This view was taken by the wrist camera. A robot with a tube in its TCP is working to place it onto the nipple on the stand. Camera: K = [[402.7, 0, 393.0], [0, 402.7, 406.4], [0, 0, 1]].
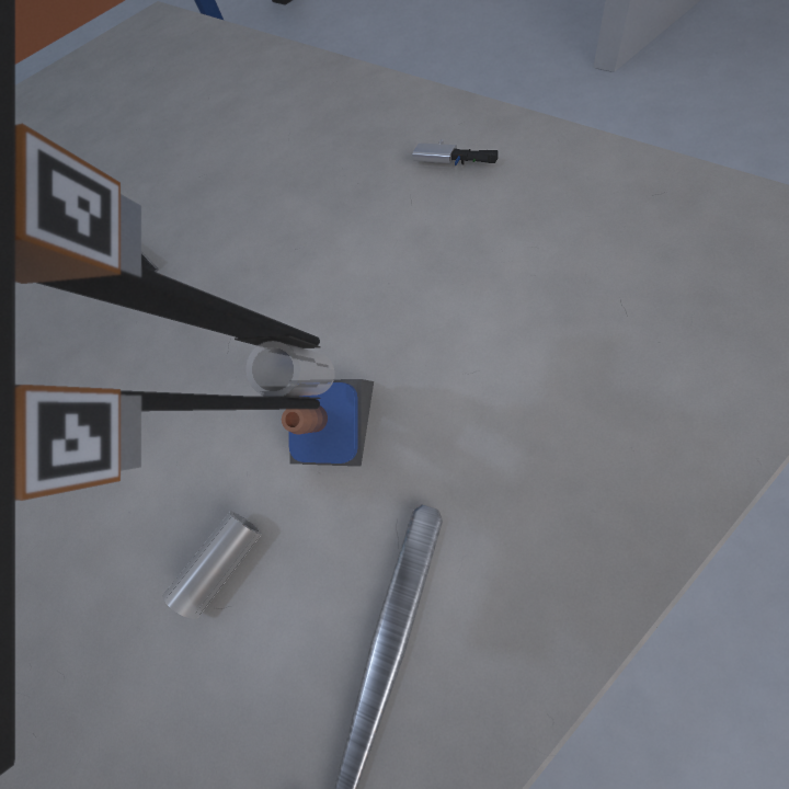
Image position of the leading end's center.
[314, 373]

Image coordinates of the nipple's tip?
[292, 419]

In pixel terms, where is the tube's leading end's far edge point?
[293, 372]

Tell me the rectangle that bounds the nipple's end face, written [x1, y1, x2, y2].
[281, 407, 303, 431]

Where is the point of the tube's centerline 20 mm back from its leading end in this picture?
[298, 372]

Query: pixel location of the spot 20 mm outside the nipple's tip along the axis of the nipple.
[270, 421]

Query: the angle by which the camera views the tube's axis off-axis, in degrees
18 deg

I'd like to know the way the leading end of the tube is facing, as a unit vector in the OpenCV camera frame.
[0.12, -0.05, 0.99]

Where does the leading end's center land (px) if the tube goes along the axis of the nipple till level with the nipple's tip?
[316, 374]

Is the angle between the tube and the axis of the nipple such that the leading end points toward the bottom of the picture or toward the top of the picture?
Up

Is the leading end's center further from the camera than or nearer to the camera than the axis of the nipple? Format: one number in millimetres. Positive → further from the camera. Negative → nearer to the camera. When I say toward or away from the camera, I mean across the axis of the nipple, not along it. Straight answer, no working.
-11.2

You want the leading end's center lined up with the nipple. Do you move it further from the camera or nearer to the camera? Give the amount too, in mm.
Further, 11.2 mm

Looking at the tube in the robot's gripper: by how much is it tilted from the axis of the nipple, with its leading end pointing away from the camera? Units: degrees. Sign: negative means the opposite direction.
7
